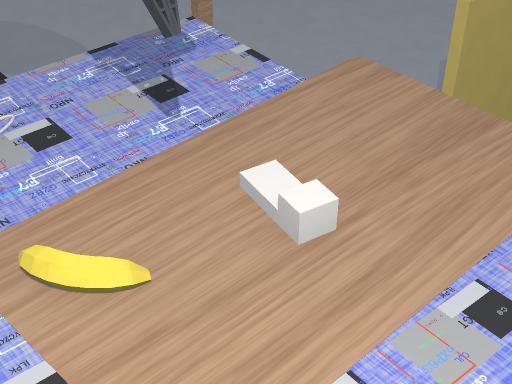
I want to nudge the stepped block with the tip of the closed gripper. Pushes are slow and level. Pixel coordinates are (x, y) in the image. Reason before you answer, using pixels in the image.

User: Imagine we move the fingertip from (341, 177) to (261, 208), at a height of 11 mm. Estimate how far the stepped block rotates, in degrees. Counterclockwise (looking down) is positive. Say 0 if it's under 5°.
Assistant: Center of mass: (292, 201)
Looking along the push, its line passes 11 mm right of the center of mass.
Pushing on the right turns it counterclockwise.
Answer: 55
